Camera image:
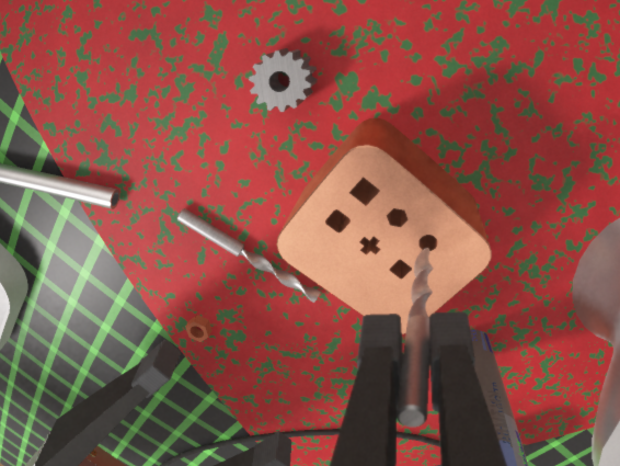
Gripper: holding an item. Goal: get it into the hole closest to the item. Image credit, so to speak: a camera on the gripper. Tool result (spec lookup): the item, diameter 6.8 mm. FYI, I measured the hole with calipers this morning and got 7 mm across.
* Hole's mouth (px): [428, 243]
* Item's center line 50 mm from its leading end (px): [418, 333]
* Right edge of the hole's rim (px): [437, 242]
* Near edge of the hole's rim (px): [427, 234]
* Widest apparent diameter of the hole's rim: 19 px
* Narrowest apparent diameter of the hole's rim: 17 px
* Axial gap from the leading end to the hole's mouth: 4.3 mm
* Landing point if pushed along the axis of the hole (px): [424, 250]
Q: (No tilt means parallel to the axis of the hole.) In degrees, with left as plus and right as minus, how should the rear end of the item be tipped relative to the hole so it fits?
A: -3°
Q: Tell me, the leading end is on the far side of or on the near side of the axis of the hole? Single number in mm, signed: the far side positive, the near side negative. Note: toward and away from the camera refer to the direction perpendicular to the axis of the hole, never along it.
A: 2.9
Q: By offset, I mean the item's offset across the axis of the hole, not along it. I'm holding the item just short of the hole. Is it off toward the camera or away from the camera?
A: It's off away from the camera.
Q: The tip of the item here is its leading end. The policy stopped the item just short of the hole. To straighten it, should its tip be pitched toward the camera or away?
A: Its tip should be pitched toward the camera.
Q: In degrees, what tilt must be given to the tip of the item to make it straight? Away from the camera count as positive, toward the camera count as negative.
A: -4°
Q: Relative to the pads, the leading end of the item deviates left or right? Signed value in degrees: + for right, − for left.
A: 3
